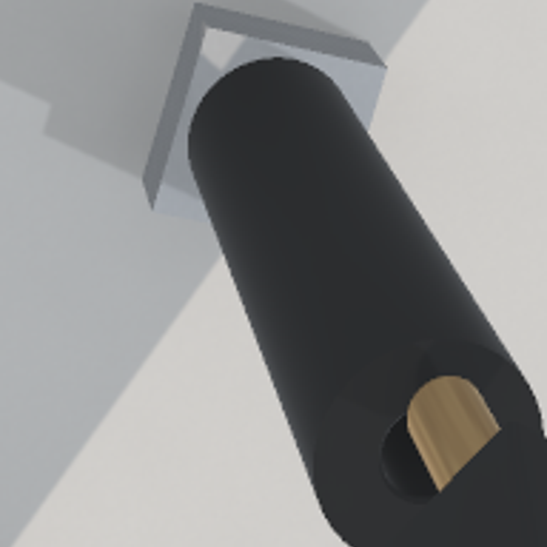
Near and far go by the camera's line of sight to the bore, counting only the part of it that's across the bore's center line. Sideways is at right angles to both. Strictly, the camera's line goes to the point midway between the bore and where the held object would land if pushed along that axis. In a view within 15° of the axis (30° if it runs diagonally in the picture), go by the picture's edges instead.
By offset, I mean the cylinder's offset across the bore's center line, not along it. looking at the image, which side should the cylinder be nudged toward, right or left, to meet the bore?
left
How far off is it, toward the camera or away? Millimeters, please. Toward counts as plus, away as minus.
+3 mm
